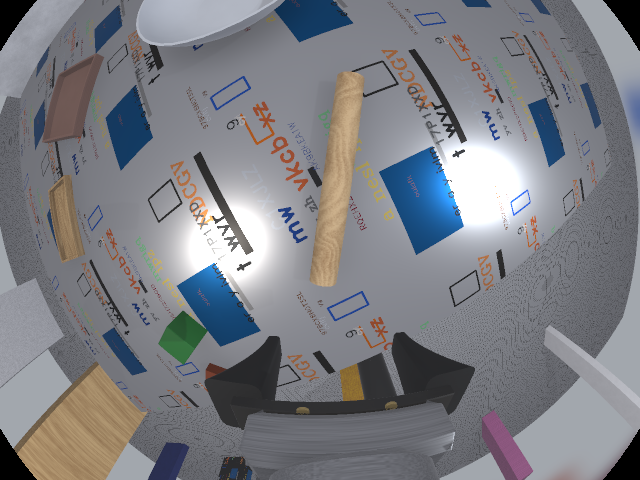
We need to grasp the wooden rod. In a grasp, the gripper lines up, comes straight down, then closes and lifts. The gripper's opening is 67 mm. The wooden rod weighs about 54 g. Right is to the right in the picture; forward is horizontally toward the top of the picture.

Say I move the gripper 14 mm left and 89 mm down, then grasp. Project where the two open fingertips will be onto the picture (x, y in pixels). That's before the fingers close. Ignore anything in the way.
[280, 286] and [351, 285]

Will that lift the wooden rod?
No

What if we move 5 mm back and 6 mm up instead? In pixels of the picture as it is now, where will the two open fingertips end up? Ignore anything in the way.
[280, 359] and [393, 355]

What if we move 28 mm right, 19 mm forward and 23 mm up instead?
[329, 347] and [457, 333]

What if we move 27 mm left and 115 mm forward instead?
[219, 140] and [355, 133]

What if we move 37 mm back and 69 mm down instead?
[294, 331] and [366, 329]

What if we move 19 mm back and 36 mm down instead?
[289, 336] and [376, 334]

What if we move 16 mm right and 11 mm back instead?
[308, 360] and [413, 352]

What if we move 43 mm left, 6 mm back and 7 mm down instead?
[220, 340] and [321, 346]

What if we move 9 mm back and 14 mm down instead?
[285, 343] and [384, 341]
